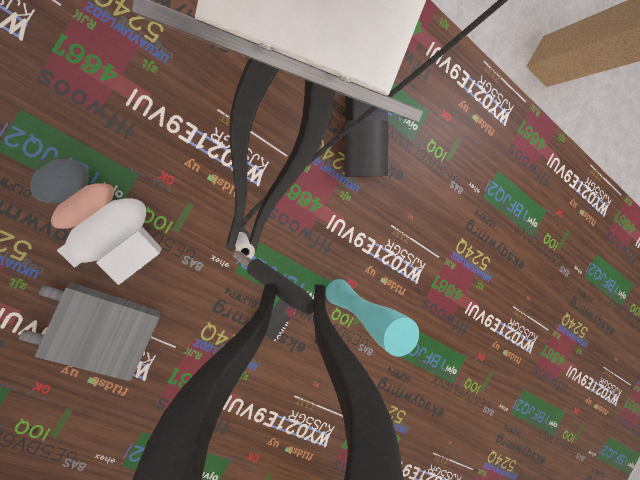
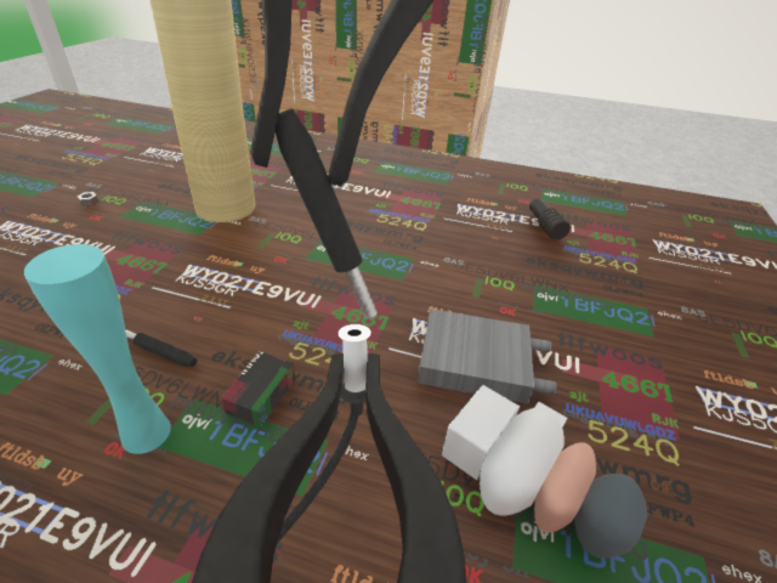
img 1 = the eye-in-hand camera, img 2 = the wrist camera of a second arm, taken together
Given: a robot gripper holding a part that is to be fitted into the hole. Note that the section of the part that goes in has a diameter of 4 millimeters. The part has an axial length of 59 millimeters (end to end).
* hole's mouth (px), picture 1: (245, 251)
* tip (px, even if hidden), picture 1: (236, 254)
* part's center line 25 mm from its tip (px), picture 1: (263, 273)
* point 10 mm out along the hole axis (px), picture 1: (247, 260)
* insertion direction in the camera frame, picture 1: [-0.29, -0.36, 0.89]
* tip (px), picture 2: (371, 315)
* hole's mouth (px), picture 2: (354, 332)
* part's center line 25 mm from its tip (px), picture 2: (338, 242)
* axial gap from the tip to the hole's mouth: 6.0 mm
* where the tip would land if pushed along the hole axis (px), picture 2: (371, 333)
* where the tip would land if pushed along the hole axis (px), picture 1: (235, 249)
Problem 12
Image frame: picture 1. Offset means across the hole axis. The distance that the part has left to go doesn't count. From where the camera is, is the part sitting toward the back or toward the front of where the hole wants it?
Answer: front
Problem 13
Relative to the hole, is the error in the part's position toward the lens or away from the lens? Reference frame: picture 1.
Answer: Toward the lens
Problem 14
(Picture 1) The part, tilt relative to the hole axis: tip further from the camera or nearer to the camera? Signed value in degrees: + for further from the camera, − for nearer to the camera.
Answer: -4
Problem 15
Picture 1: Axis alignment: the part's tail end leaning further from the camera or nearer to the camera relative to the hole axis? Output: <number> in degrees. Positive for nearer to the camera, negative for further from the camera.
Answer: -4
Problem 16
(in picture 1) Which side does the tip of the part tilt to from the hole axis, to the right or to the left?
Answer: left
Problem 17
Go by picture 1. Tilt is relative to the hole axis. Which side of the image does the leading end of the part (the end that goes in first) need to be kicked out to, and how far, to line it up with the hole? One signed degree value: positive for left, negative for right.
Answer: -20°
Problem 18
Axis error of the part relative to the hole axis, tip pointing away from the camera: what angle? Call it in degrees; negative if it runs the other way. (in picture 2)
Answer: 6
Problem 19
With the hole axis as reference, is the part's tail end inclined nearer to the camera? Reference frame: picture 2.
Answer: yes
